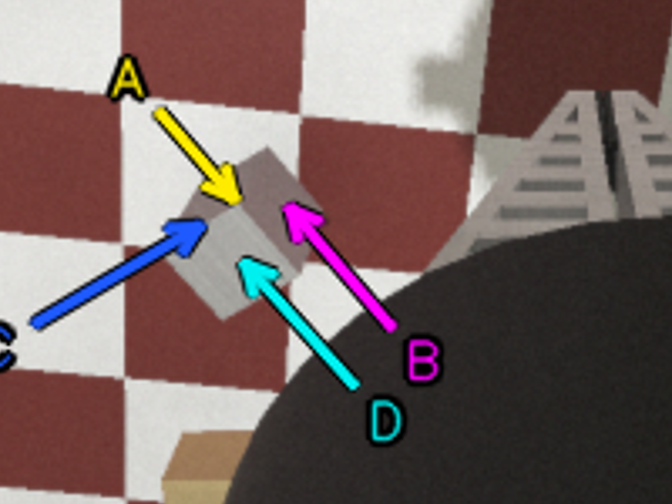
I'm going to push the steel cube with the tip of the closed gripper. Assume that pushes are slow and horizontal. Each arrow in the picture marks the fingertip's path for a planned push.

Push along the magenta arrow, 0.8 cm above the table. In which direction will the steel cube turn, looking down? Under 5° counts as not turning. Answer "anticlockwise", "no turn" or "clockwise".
anticlockwise
